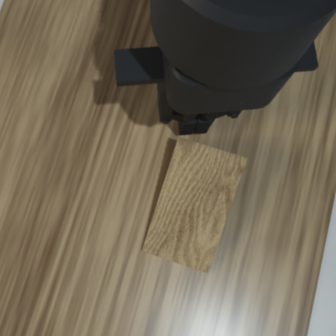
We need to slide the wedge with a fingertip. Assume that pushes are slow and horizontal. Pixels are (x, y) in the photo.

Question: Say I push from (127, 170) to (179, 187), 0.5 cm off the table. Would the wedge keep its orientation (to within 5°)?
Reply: Yes.
